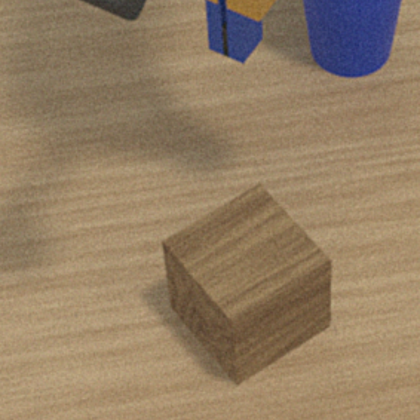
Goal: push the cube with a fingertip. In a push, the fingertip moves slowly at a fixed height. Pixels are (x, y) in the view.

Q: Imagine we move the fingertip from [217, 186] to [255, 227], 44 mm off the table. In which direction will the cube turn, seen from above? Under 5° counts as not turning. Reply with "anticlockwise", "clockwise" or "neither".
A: clockwise
